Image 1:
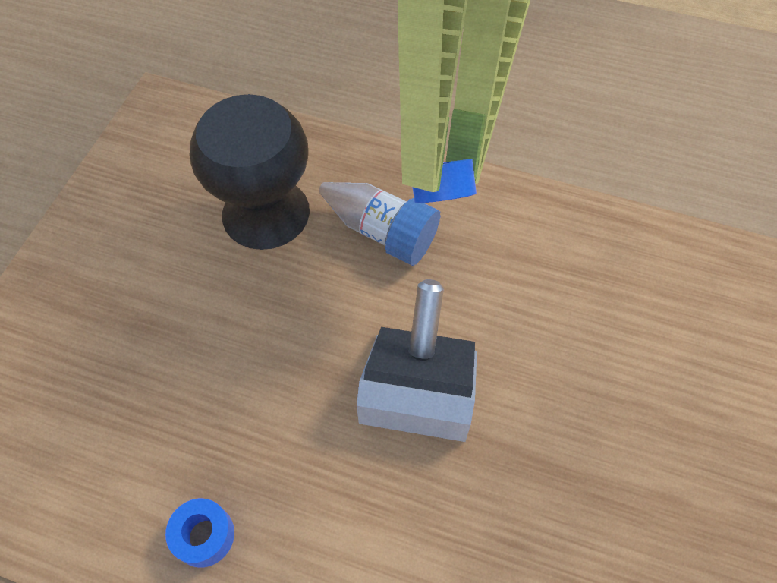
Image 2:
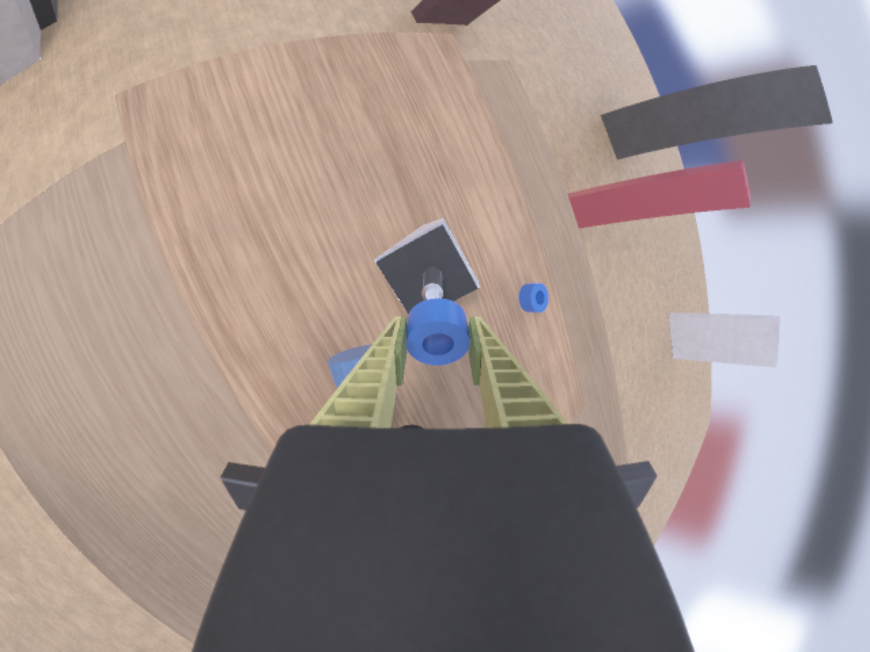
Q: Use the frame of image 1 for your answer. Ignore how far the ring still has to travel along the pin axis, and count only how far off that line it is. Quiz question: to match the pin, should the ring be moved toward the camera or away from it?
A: Away from it
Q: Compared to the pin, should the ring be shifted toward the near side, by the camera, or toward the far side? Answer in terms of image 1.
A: Toward the far side, 3 mm.
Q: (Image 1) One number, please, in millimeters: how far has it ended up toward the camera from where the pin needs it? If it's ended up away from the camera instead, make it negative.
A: +3 mm
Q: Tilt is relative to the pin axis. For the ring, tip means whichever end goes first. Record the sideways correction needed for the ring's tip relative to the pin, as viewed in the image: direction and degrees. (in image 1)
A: Left, 15.7°
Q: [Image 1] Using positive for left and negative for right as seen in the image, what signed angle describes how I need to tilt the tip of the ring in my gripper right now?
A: 15.7°
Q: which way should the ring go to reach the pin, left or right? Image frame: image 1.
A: left
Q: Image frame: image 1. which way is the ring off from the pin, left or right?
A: right
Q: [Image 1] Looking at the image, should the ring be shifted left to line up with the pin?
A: Yes
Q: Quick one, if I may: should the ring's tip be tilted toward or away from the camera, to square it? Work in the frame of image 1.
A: Away
